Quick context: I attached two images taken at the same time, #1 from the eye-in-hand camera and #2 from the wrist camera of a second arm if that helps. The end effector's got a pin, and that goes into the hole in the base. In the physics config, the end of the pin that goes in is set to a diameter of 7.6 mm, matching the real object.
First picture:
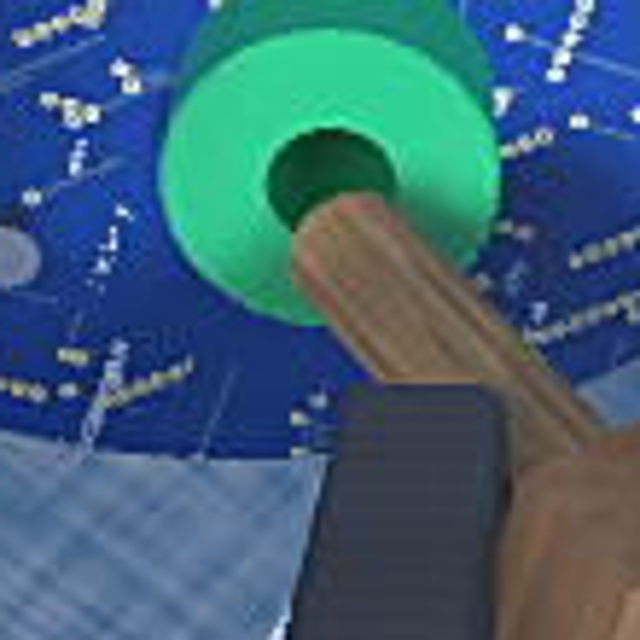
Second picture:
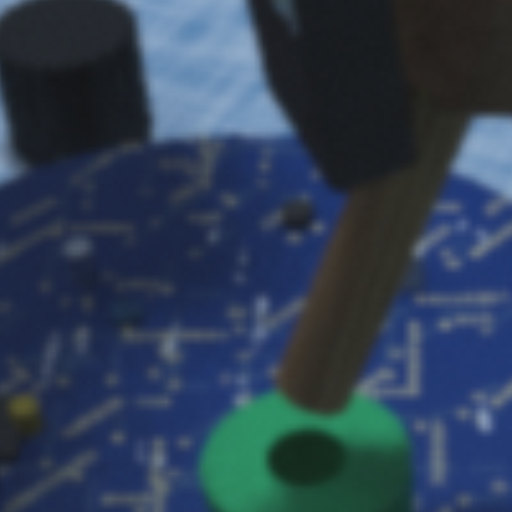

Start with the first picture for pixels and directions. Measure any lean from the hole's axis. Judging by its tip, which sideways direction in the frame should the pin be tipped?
Right

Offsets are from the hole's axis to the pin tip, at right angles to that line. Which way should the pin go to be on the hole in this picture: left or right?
left

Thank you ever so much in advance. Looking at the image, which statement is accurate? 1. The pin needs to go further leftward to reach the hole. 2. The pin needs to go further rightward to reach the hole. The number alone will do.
1
